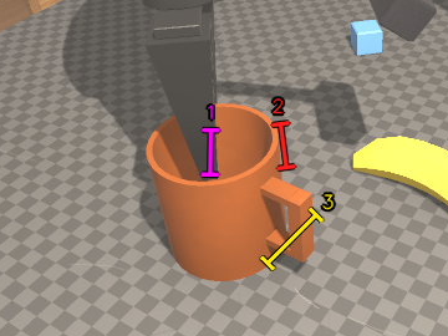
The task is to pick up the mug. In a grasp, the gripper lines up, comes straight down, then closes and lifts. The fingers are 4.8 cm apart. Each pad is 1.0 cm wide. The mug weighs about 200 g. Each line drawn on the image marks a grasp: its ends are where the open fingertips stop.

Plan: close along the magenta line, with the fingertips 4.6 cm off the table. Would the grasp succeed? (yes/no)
yes
